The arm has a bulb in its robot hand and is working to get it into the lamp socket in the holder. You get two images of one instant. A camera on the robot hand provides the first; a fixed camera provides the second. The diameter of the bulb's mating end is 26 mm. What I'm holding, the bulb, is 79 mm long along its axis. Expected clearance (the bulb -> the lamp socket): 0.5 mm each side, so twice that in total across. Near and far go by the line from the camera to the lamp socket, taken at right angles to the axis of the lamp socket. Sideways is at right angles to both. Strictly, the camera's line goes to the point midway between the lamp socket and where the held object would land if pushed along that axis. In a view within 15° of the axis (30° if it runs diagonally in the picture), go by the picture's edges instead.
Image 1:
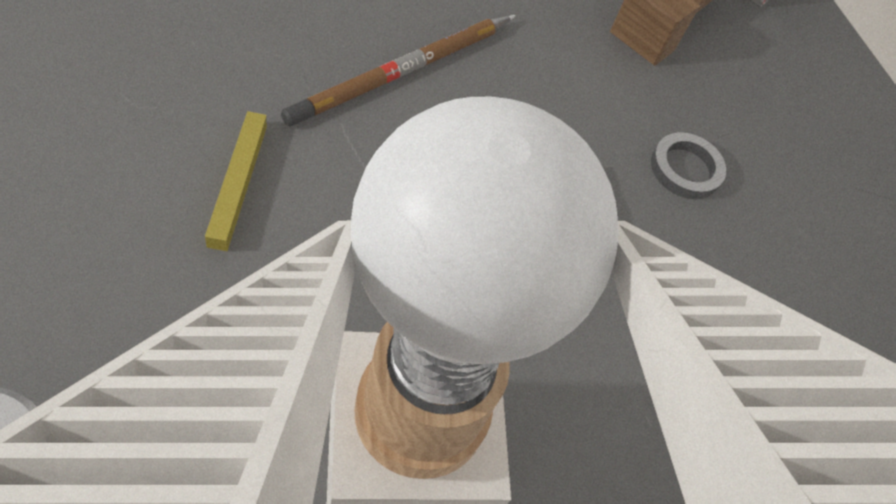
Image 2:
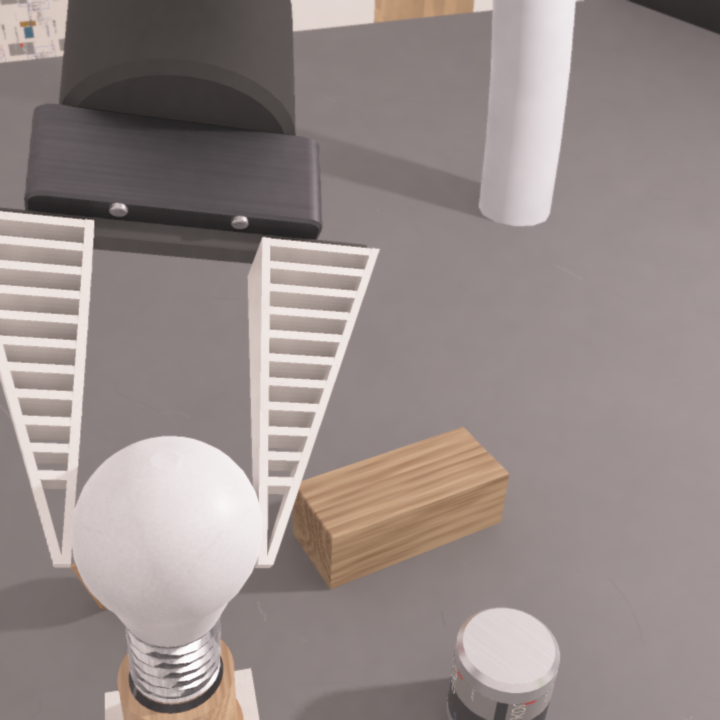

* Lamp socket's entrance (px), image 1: (442, 360)
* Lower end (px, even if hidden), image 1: (443, 356)
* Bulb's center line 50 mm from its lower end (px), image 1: (478, 246)
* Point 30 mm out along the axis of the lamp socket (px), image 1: (466, 303)
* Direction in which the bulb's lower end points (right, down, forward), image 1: [-0.13, 0.52, 0.84]
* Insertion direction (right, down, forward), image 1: [-0.17, 0.52, 0.84]
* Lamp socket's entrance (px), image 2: (176, 672)
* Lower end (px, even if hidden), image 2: (175, 667)
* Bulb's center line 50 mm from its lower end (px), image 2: (169, 544)
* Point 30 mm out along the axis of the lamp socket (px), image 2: (168, 602)
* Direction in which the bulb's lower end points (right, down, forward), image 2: [-0.08, 0.82, 0.57]
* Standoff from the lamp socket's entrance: 2.2 mm
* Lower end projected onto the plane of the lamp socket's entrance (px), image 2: (176, 672)
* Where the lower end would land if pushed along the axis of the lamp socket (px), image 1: (442, 360)

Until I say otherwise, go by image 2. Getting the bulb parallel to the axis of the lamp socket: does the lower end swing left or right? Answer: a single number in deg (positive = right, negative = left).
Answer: +2

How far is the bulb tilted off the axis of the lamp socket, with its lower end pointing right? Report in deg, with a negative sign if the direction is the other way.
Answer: -2
